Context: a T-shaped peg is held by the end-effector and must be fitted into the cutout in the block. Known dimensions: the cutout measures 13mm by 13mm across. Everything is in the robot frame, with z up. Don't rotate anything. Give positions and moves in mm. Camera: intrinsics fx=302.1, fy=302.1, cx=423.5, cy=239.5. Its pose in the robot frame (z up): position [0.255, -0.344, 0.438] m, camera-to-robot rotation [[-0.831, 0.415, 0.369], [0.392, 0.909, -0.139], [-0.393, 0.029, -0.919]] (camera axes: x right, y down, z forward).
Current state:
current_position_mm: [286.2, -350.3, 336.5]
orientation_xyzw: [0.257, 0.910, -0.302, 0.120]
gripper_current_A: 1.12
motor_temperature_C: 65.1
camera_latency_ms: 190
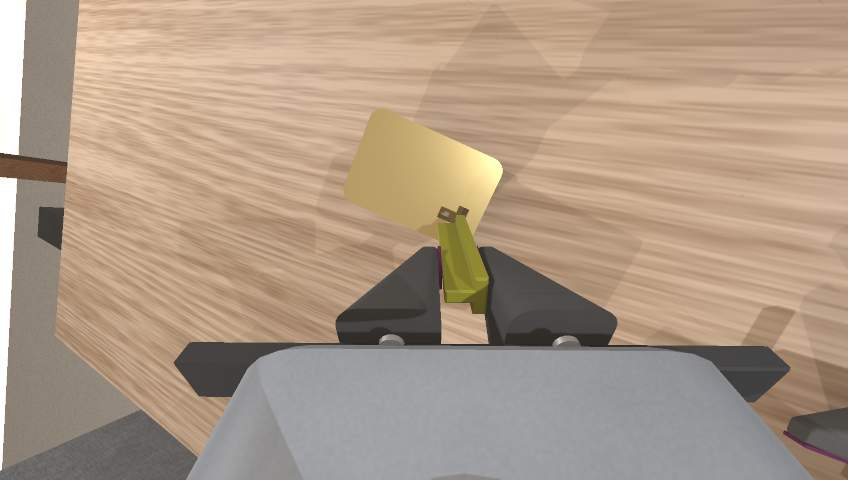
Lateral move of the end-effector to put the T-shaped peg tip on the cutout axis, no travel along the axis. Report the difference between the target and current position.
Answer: [-2.3, -1.8, 0.0]
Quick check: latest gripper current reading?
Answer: 1.12 A
